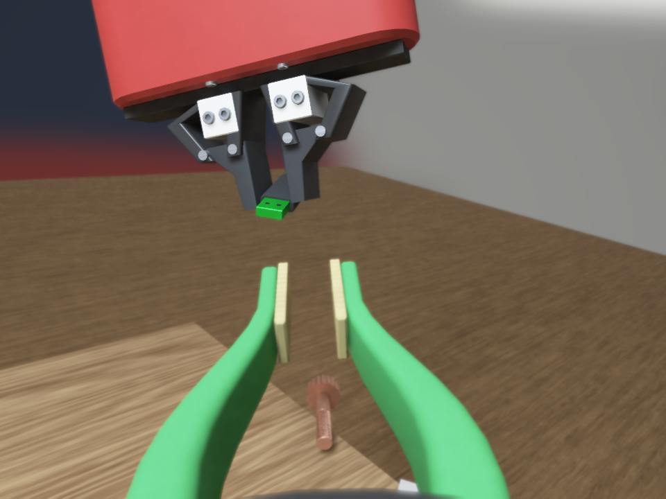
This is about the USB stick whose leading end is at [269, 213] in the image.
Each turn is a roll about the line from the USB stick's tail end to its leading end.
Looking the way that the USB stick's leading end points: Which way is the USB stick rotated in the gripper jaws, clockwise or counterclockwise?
Counterclockwise

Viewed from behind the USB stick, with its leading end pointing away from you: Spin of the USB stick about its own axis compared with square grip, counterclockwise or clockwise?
Counterclockwise

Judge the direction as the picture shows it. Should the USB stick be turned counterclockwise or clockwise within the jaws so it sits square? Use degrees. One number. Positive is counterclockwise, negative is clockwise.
19

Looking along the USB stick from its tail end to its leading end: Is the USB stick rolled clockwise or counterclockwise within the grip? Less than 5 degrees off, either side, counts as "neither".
Counterclockwise
